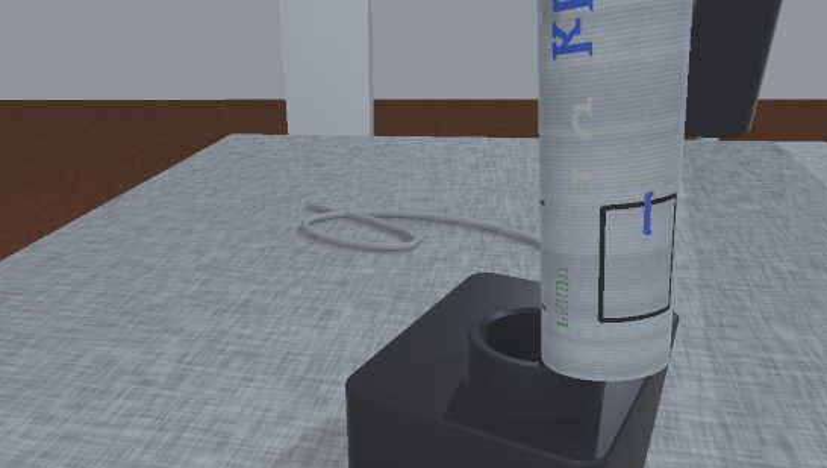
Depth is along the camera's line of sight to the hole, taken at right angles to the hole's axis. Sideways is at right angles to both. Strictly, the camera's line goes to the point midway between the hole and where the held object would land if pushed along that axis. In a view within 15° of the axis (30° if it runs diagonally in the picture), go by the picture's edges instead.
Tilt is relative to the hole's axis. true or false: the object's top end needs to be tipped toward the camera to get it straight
true

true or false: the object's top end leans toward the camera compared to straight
false

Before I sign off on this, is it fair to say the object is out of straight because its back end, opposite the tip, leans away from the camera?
Yes

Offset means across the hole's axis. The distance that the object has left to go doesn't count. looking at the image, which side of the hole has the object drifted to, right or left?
right

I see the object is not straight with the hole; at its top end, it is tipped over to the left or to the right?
It is tipped to the left.

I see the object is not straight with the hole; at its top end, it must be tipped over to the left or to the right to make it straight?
It must be tipped to the right.

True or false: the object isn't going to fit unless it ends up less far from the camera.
False

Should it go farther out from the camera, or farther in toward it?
Farther out from the camera, 8.7 mm.
